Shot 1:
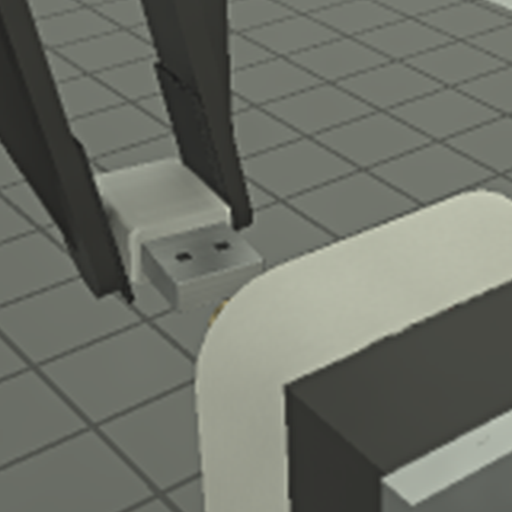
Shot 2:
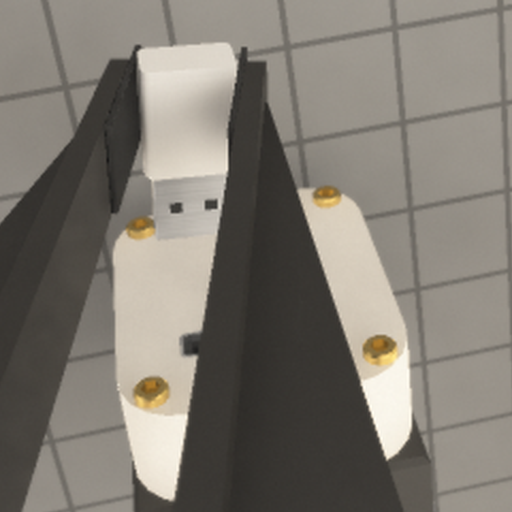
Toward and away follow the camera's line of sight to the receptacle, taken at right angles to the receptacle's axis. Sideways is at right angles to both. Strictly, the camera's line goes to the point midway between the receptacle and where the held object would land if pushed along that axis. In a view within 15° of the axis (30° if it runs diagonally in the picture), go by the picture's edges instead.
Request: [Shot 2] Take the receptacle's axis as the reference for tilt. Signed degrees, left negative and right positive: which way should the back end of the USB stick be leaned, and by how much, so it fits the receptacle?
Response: -6°
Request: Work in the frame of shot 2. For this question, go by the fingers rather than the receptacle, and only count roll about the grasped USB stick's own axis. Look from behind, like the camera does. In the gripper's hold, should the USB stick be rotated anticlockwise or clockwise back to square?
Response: It should be rotated clockwise by 13 degrees.
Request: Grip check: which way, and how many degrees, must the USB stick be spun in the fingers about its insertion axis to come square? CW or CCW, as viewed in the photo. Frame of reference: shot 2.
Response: CW 13°
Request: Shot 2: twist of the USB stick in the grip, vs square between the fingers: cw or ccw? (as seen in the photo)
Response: ccw
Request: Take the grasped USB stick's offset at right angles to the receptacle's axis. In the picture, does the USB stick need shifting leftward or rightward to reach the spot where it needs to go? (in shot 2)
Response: It needs shifting rightward.
